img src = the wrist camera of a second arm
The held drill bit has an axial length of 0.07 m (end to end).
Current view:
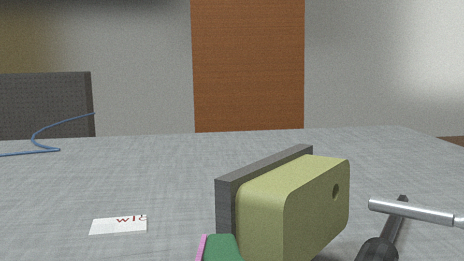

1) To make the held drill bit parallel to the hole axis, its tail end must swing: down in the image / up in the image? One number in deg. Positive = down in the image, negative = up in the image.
-1
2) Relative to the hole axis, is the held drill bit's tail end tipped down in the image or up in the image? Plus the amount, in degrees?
1° down
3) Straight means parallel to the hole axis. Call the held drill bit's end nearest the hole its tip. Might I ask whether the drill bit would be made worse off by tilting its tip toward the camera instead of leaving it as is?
No
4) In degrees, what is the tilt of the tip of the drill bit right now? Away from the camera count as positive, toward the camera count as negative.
+4°
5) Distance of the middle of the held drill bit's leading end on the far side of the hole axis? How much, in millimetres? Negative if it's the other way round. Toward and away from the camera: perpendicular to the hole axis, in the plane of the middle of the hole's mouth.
1
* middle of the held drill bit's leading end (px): [370, 203]
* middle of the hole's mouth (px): [335, 192]
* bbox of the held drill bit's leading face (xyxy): [367, 197, 372, 208]
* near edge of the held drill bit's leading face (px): [368, 202]
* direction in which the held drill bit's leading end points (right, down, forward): [-0.78, -0.09, 0.62]
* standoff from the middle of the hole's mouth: 15 mm
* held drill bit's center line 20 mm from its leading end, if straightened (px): [423, 212]
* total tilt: 4°
